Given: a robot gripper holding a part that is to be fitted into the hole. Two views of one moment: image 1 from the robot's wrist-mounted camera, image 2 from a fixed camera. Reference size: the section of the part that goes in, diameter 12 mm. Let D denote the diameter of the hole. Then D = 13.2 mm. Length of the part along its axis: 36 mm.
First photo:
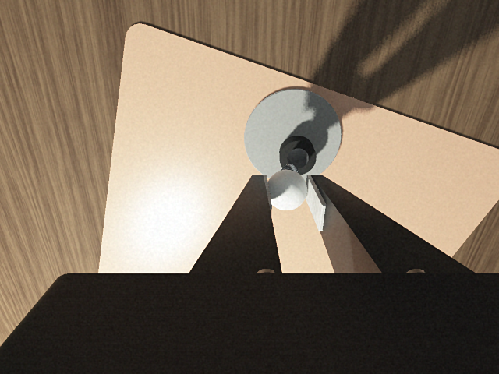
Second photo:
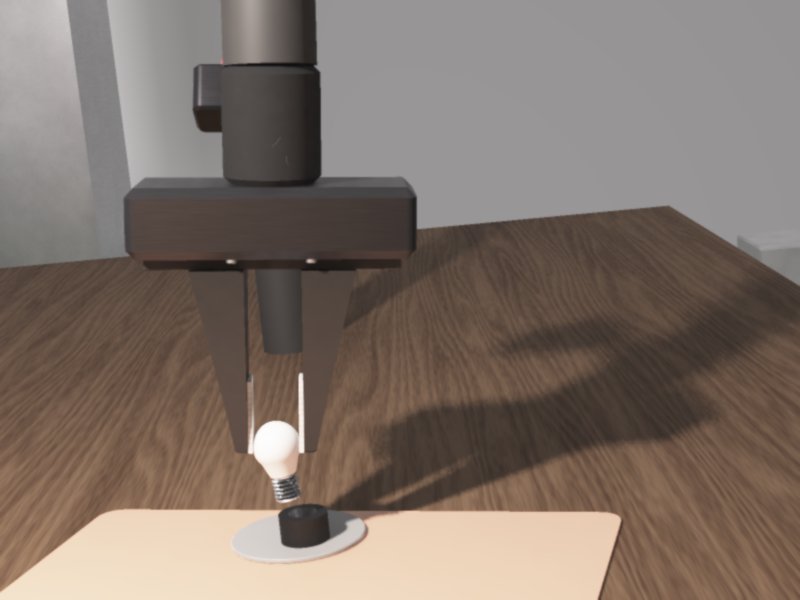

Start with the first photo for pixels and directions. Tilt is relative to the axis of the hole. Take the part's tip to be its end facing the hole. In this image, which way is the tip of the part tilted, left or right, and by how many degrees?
Right, 6 degrees
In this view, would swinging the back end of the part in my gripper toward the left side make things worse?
Yes
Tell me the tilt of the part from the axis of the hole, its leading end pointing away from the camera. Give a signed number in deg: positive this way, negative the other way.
2
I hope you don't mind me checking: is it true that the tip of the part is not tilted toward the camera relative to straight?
Yes
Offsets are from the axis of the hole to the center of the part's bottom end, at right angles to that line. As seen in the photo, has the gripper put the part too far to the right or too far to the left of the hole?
It has put it too far to the left.
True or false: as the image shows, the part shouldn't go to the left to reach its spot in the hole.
True
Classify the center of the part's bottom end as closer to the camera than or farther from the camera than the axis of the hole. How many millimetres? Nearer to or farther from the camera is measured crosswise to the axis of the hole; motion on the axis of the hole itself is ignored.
Farther, 5 mm
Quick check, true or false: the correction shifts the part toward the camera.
True
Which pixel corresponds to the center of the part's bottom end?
(289, 173)
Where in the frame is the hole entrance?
(297, 158)
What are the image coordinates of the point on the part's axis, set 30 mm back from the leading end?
(285, 193)
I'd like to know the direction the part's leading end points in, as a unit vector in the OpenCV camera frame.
[0.20, -0.40, 0.89]
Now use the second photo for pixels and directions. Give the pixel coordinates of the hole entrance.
(302, 512)
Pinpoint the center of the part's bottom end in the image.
(288, 498)
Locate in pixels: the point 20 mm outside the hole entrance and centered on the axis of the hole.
(298, 471)
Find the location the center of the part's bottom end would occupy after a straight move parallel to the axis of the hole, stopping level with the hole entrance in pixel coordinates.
(291, 518)
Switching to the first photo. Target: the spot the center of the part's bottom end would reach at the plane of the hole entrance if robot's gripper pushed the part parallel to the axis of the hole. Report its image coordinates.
(288, 167)
